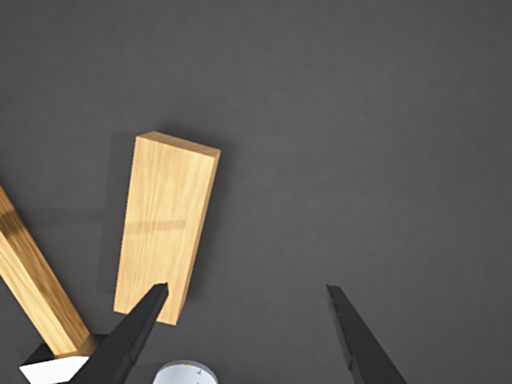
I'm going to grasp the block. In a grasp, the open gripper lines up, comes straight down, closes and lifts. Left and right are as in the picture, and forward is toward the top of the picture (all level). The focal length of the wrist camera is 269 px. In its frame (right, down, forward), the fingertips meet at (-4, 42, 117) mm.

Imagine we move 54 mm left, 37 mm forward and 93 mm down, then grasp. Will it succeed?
Yes.

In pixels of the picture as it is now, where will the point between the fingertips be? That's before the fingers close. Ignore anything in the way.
(178, 158)

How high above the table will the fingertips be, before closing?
13 mm

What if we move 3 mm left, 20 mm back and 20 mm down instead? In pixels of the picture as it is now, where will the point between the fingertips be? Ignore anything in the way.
(243, 295)

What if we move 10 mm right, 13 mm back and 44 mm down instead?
(268, 259)

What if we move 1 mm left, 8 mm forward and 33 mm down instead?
(247, 235)
